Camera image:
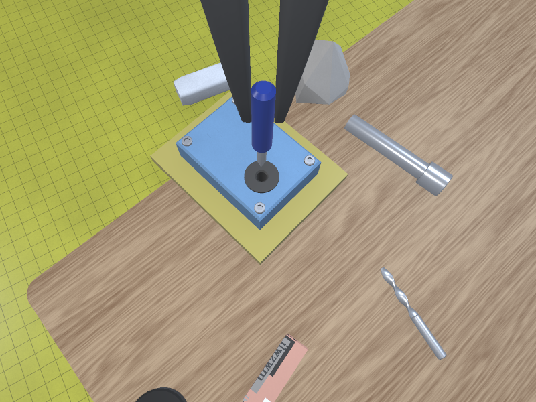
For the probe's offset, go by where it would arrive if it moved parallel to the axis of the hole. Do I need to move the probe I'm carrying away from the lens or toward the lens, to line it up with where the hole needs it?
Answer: I need to move it toward the lens.
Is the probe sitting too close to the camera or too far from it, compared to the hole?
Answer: Too far
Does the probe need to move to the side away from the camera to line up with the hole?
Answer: No
